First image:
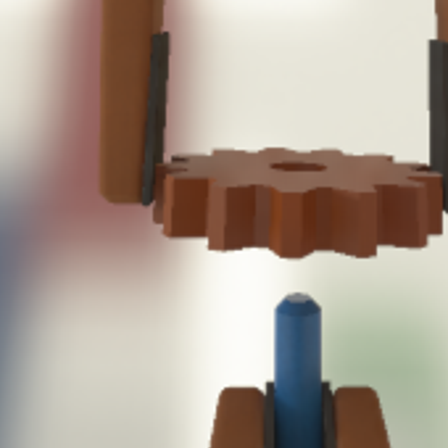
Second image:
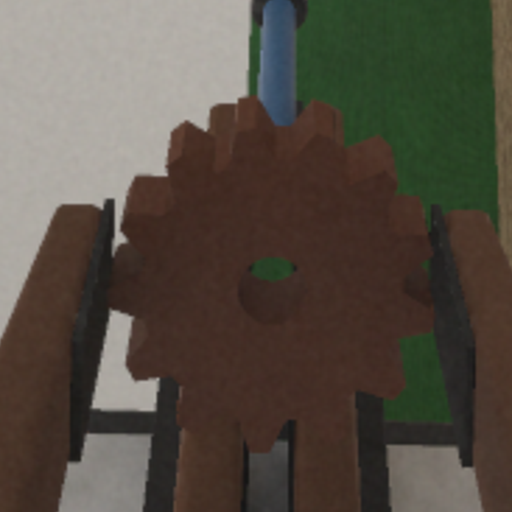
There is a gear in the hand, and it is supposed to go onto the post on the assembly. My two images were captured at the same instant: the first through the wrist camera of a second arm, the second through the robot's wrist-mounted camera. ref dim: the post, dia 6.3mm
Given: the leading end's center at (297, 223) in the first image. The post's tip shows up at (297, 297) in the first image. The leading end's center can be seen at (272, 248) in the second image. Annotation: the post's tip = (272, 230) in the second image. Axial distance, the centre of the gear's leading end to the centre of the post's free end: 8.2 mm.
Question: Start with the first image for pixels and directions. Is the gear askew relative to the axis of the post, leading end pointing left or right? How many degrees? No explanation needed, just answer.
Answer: left, 1°
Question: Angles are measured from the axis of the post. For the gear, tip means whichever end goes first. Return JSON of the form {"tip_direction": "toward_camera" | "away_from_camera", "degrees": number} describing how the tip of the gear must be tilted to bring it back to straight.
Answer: {"tip_direction": "away_from_camera", "degrees": 2}
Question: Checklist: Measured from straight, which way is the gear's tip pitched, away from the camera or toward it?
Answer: The tip is pitched 2° toward the camera.
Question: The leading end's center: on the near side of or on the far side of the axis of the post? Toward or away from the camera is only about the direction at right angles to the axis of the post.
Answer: far side
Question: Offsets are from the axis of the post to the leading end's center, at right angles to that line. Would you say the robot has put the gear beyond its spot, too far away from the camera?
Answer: Yes
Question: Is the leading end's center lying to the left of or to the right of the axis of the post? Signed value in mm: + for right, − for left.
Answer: 0.0
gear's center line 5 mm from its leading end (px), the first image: (298, 184)
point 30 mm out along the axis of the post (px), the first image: (296, 63)
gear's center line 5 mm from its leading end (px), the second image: (272, 277)
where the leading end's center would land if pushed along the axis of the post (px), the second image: (273, 203)
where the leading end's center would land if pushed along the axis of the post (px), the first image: (297, 288)
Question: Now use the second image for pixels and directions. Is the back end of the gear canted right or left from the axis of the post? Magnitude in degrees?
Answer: right, 1°
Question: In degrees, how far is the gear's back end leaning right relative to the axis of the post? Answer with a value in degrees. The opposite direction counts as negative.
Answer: +1
